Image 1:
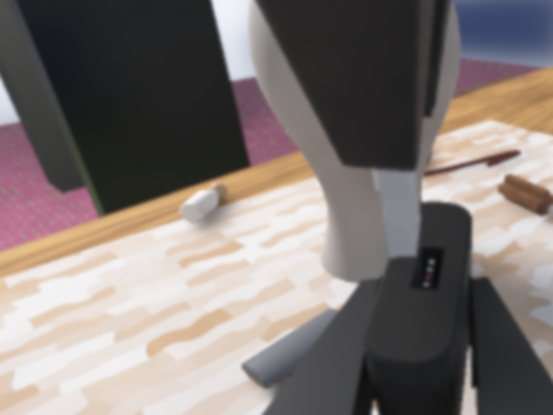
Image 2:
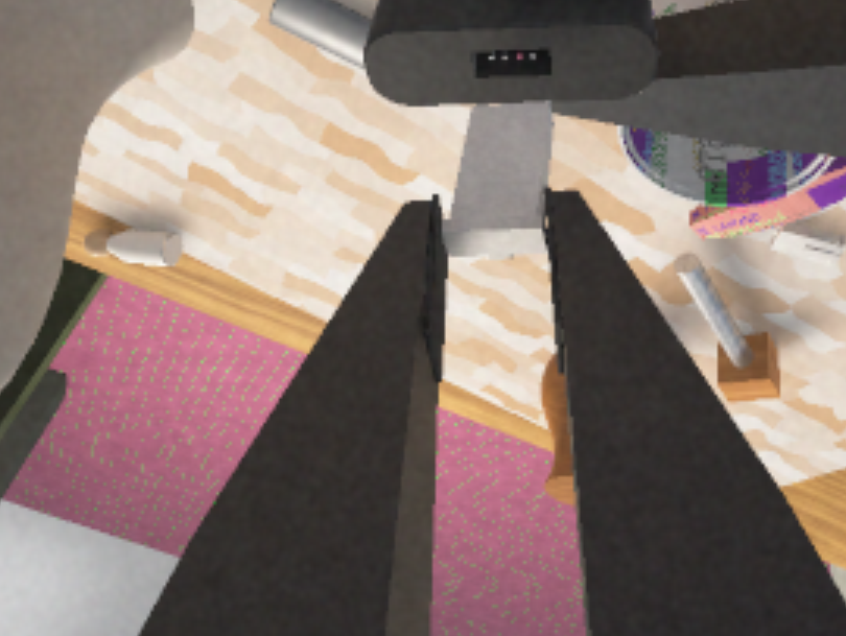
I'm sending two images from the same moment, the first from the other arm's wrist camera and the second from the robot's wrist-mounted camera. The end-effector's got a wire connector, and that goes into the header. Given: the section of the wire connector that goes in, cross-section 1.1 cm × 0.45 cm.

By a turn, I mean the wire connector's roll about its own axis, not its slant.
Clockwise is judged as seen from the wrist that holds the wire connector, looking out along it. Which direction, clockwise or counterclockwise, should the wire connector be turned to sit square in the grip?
clockwise
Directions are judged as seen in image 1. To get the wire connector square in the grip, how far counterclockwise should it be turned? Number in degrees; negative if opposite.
-7
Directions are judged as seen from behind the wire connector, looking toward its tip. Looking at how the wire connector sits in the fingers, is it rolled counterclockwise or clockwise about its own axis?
counterclockwise
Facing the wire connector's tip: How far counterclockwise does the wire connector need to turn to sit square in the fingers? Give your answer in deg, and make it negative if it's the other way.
+7
